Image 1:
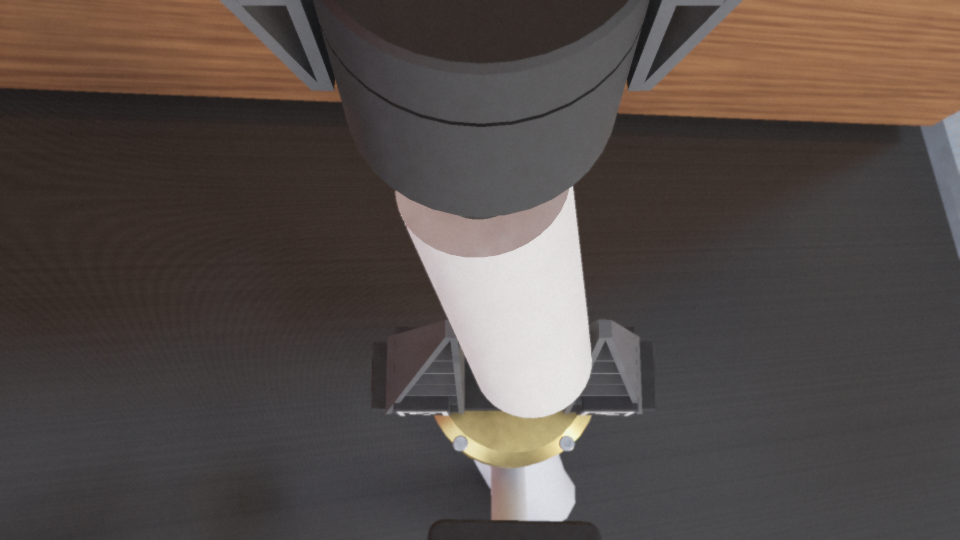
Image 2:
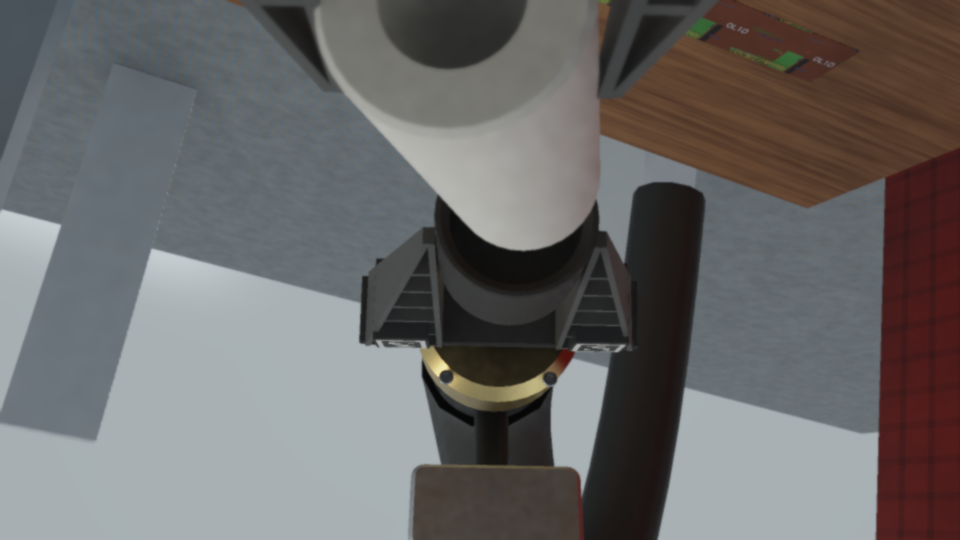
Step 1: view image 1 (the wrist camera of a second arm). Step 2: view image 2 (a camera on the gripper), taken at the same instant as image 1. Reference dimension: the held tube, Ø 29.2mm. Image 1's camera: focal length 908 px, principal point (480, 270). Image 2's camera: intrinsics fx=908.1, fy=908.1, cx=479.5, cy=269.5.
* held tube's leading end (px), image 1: (482, 178)
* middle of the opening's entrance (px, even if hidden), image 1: (480, 92)
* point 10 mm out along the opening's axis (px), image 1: (480, 127)
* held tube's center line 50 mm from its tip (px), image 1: (516, 303)
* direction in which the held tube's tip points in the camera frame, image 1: [-0.15, -0.44, -0.88]
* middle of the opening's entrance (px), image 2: (516, 216)
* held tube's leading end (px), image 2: (524, 175)
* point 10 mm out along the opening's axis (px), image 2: (519, 202)
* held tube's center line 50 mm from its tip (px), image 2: (493, 98)
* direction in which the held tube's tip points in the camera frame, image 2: [0.13, 0.11, 0.98]
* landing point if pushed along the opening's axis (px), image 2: (516, 216)
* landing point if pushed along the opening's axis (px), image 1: (482, 92)
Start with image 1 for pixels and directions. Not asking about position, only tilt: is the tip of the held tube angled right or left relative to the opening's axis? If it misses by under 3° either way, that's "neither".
left
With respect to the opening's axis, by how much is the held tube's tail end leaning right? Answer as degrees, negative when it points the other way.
8.6
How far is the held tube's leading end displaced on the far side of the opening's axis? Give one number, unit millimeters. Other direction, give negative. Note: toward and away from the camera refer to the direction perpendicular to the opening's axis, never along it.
0.0
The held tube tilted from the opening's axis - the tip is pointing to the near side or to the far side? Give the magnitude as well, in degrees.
far side, 7.2°
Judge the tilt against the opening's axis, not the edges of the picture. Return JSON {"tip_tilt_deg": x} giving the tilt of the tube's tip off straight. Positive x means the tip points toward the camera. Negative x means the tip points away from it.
{"tip_tilt_deg": -7.2}
